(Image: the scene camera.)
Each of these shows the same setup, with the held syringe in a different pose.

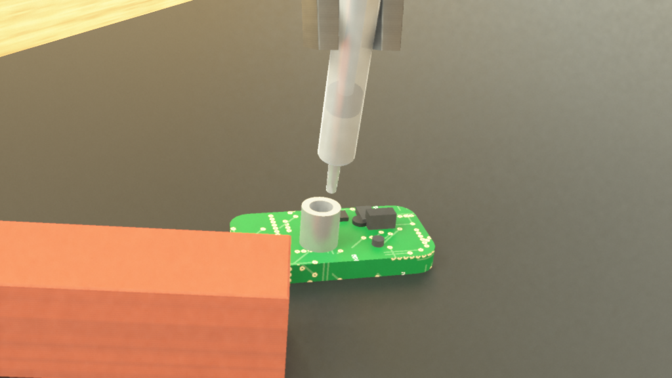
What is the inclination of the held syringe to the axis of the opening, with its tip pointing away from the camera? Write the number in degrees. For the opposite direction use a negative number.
15.2
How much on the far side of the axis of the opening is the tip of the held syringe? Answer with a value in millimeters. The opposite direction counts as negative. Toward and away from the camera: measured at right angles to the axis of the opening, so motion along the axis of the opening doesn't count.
0.9
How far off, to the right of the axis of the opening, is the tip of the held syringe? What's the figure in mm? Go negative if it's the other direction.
2.8
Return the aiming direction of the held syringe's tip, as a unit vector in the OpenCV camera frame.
[-0.11, 0.73, 0.68]

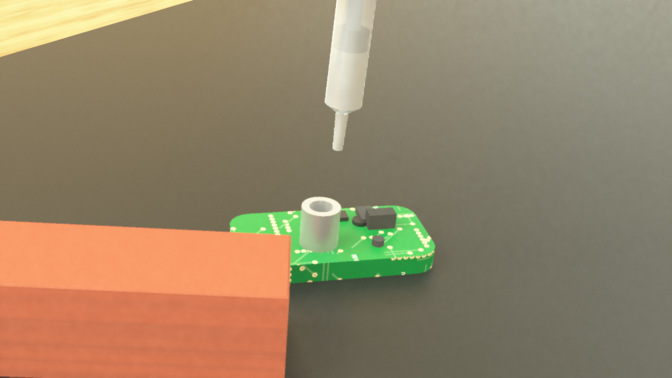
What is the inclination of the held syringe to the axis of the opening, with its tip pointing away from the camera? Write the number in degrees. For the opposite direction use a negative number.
-1.2
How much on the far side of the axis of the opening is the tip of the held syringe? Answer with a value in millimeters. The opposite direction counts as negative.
6.0
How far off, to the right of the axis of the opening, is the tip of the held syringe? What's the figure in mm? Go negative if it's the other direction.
3.8
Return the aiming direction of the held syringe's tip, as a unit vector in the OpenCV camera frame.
[-0.11, 0.89, 0.44]
